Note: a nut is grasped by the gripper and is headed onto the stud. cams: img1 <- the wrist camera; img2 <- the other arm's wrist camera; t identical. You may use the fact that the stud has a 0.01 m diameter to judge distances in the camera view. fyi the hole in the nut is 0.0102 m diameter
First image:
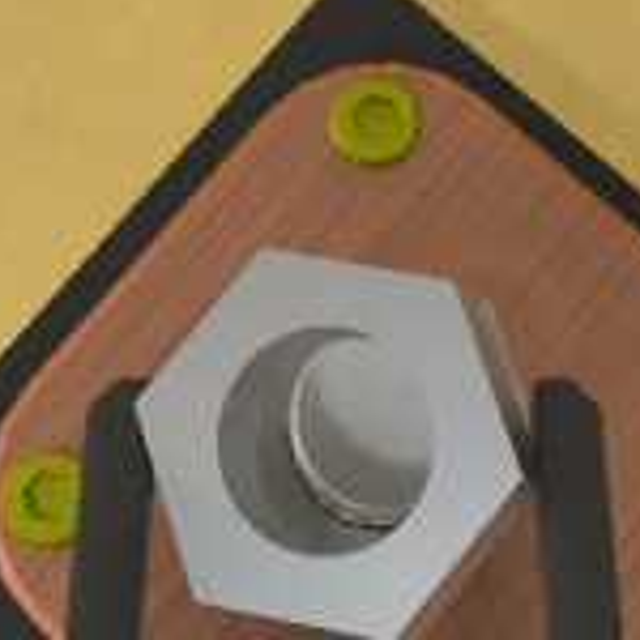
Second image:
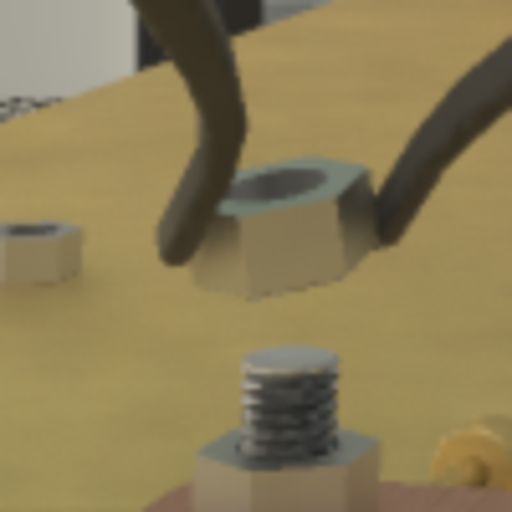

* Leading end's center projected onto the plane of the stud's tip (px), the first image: [358, 464]

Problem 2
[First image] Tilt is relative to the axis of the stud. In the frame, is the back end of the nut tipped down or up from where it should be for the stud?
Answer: down

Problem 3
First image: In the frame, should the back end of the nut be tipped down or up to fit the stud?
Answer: up
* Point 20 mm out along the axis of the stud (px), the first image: [389, 370]
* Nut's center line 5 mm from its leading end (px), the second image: [281, 218]
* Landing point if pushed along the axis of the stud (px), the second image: [285, 363]
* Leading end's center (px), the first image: [359, 447]
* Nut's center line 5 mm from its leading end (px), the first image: [339, 443]
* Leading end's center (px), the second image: [288, 266]

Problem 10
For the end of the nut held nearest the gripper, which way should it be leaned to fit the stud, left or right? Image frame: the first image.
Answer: right
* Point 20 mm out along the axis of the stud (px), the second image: [295, 159]
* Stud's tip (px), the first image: [383, 415]

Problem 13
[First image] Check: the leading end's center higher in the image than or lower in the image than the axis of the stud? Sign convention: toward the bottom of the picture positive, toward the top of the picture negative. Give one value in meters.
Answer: 0.0024

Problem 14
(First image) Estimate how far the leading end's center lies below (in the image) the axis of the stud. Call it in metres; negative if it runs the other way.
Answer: 0.0024
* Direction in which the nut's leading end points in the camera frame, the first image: [0.19, 0.31, 0.93]
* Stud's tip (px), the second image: [290, 356]
